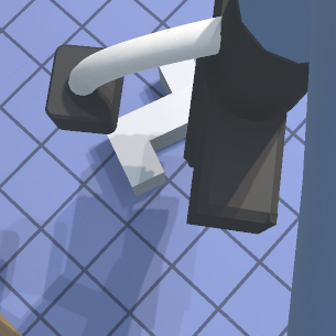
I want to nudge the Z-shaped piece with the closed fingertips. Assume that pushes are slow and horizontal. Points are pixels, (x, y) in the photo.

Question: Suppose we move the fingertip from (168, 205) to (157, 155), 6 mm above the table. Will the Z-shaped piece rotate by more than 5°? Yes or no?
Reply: Yes
